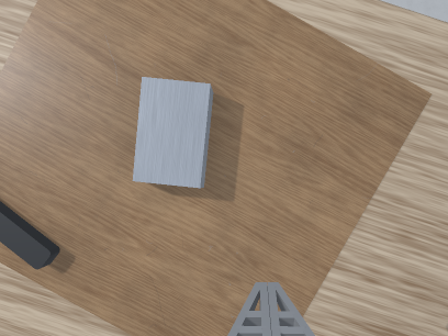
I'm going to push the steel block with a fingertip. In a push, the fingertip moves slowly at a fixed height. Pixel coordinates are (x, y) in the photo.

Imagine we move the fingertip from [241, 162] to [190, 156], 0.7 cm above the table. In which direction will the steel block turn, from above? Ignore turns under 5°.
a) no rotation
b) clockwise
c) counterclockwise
b
